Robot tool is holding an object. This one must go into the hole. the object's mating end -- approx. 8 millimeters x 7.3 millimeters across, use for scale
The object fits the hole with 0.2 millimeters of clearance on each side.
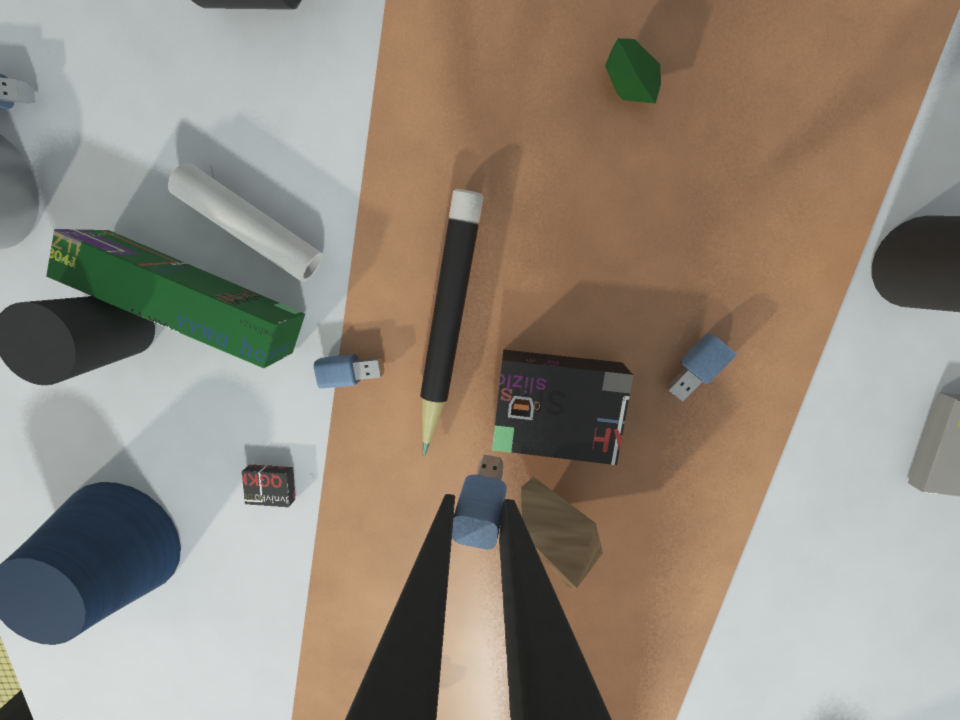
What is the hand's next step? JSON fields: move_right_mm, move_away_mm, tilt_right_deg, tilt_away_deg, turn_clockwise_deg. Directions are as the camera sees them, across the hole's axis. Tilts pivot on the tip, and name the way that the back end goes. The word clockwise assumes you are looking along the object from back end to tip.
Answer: {"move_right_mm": 10.2, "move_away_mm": -3.7, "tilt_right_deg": 7, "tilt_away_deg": -16, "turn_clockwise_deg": 0}
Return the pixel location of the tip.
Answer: (491, 463)
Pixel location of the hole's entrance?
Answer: (521, 407)
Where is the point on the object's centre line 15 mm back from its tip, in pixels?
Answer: (483, 496)
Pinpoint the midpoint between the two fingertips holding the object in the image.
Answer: (477, 516)
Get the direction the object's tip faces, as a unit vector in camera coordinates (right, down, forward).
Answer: [0.20, -0.49, 0.85]
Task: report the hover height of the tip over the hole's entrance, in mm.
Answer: 45.7
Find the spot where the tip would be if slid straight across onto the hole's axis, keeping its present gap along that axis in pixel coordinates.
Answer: (522, 455)
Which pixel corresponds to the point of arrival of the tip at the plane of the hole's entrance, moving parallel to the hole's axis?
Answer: (496, 414)
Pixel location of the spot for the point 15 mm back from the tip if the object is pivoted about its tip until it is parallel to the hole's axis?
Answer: (489, 486)
